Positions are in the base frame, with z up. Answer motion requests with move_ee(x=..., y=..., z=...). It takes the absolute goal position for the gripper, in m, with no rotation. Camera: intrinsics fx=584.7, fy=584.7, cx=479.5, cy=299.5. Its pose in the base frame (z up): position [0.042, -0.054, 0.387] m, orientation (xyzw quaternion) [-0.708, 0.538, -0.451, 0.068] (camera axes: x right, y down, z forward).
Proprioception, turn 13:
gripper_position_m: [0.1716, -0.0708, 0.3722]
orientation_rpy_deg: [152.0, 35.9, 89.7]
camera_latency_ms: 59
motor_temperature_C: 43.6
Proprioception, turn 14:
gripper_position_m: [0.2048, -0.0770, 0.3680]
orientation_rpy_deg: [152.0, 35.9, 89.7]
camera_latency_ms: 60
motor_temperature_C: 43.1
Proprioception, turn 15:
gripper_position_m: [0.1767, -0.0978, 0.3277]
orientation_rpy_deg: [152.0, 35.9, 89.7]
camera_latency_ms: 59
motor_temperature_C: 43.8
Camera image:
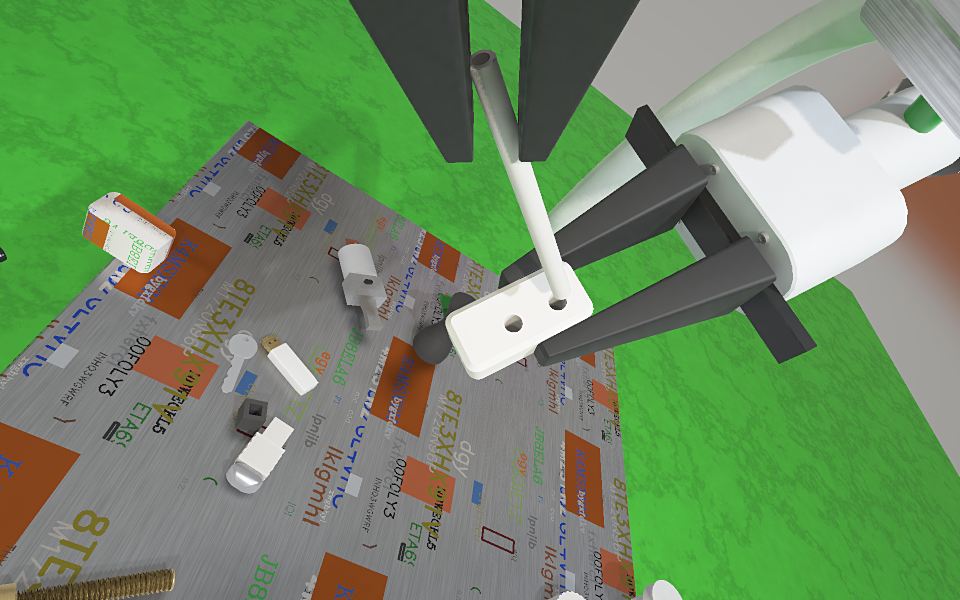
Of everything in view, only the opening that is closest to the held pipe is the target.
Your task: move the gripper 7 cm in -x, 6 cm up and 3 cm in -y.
move_ee(x=0.1067, y=-0.1278, z=0.3877)
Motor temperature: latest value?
43.8 C
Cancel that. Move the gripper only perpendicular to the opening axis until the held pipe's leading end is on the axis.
move_ee(x=0.1779, y=-0.0975, z=0.3283)
